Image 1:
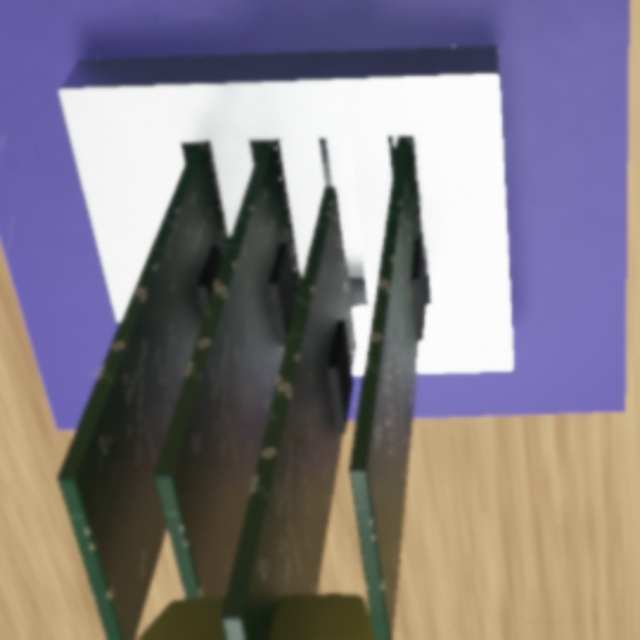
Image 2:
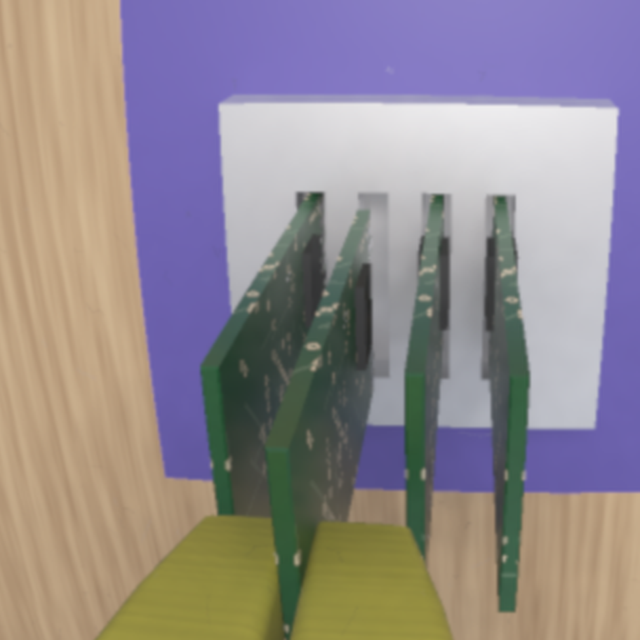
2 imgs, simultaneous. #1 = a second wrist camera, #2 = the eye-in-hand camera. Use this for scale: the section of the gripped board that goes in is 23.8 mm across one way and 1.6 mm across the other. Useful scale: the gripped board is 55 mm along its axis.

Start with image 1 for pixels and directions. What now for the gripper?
Move the gripped board 0.8 mm nearer to the camera. Then guide it straight in.
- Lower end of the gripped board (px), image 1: (341, 268)
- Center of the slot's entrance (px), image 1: (344, 225)
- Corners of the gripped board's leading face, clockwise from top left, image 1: (323, 184), (337, 184), (358, 344), (345, 345)
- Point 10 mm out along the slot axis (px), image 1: (334, 278)
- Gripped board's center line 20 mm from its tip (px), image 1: (317, 392)
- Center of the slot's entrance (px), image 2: (374, 288)
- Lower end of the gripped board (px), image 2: (365, 301)
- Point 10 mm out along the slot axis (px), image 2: (366, 317)
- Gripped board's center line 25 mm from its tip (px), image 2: (340, 396)
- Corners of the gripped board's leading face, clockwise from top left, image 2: (357, 209), (370, 209), (374, 387), (361, 387)
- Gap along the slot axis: 7.0 mm
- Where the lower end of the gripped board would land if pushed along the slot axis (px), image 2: (371, 282)
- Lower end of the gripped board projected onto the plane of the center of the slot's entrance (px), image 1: (348, 231)
